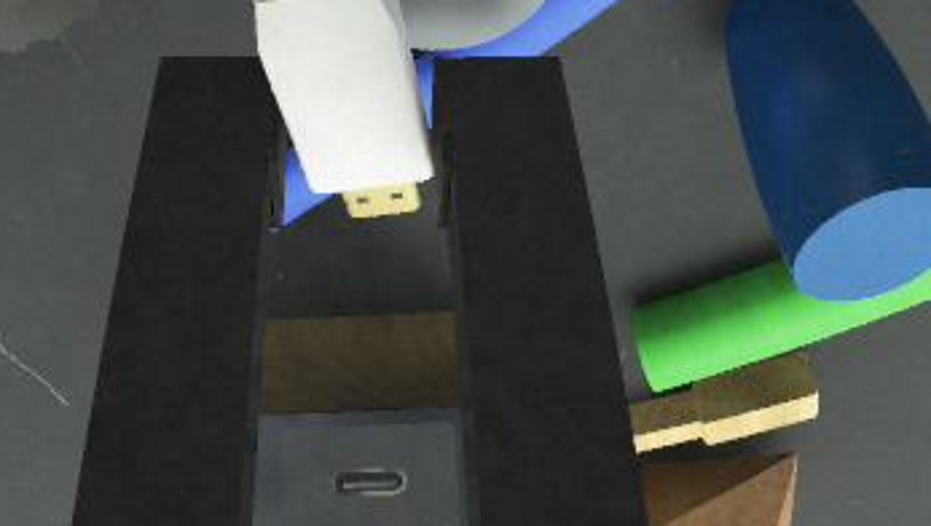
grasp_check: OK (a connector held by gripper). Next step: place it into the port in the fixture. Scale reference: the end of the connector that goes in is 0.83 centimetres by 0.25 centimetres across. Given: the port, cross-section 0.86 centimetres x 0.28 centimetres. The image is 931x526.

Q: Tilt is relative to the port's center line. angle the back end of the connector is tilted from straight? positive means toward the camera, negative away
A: +2°
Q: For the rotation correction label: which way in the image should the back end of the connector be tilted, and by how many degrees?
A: Right, 7°
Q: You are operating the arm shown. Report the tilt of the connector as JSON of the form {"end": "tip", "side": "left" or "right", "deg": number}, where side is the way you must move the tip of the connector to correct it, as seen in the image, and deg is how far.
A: {"end": "tip", "side": "left", "deg": 7}
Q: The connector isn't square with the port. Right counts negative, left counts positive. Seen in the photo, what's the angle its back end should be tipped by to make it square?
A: -7°
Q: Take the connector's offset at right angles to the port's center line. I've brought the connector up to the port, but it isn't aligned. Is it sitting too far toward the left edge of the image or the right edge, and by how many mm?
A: The right edge, 6 mm
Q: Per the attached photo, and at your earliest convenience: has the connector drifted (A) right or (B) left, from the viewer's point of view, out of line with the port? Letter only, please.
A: A
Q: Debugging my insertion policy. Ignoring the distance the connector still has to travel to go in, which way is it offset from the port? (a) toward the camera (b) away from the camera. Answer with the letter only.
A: b
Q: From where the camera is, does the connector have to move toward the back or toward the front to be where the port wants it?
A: front
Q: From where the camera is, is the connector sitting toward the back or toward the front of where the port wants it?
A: back
